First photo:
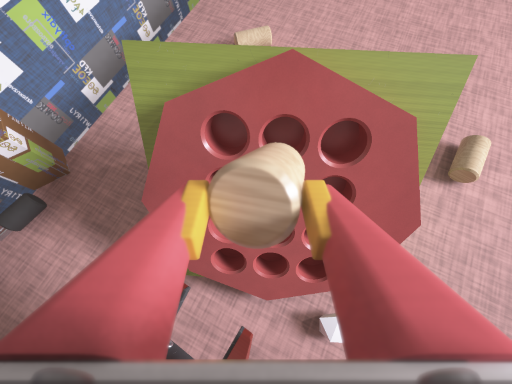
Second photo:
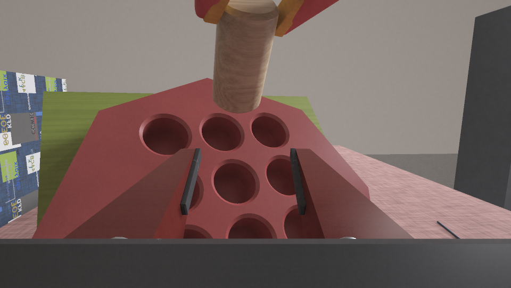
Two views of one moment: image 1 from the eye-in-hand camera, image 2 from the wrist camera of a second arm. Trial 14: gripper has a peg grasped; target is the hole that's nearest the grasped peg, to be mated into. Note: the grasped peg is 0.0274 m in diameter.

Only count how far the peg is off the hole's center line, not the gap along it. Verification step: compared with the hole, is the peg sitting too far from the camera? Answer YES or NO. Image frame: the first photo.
YES
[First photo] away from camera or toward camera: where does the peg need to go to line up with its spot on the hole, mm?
toward camera, 3.2 mm
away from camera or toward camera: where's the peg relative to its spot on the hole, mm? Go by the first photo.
away from camera, 3.2 mm
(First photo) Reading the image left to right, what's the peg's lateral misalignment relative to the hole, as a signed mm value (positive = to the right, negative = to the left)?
-3.8 mm
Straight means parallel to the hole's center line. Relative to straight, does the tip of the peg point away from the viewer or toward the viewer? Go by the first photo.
away
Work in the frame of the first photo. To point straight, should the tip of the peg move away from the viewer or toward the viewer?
toward
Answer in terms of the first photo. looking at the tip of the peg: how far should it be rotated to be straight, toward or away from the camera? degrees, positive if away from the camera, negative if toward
-13°
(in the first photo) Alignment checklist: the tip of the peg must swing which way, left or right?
left
